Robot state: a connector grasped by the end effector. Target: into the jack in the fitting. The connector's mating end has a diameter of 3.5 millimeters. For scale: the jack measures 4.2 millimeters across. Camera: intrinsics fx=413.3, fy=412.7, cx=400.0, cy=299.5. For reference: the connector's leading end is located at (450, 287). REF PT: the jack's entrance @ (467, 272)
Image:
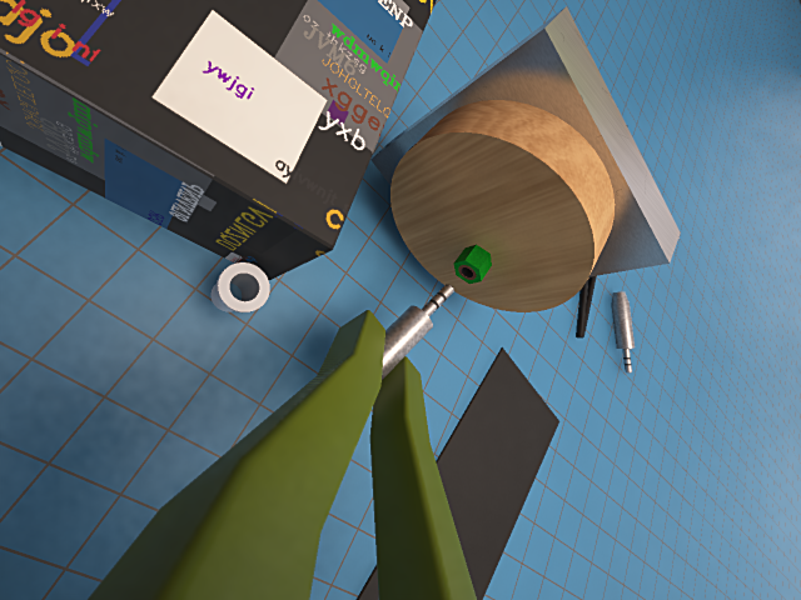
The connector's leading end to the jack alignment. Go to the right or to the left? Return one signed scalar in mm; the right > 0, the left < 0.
1.5

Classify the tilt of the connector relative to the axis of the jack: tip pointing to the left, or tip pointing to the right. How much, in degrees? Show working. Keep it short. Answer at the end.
Tip at (450, 287)
20 mm back along its center line: (407, 330)
If it were straight, that would be at (417, 334)
The difference has a component of 9.8 px to the left
At about 3.44 px/mm, that's 9.8 / 3.44 = 2.8 mm
Its tail end leans asin(2.8 / 20) = 8° that way, so its tip points to the right
Final answer: Right, 8°

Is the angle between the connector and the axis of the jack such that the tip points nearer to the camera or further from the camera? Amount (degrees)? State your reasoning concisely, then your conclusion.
If it were straight, the connector would be seen about 56° from end-on
It's seen about 63° from end-on
Its tail end leans 63 - 56 = 7° further from the camera, so its tip points nearer to the camera
Final answer: Nearer, 7°

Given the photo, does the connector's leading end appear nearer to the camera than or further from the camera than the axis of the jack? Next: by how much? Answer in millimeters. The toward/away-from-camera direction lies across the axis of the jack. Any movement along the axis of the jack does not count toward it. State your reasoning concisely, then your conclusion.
Tip at (450, 287), jack at (467, 272)
Gap along the axis ≈ 5.6 mm
Pushed straight in, it lands at (459, 275)
Its miss has a component of 7.0 px further from the camera
Scale that way ≈ 1.93 px/mm
Offset = 7.0 / 1.93 = 3.6 mm
Final answer: Further, 3.6 mm

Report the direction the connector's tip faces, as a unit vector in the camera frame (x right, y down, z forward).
[0.67, -0.65, 0.36]
